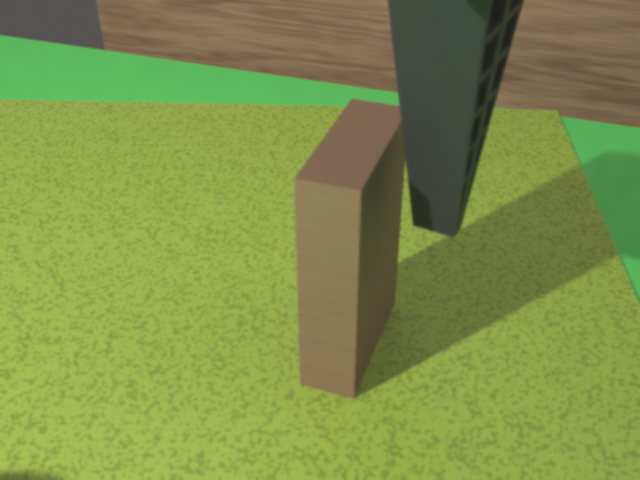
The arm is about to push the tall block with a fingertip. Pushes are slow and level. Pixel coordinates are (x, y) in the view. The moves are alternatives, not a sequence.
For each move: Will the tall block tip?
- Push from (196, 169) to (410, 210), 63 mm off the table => Yes
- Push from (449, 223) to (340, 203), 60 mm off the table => Yes
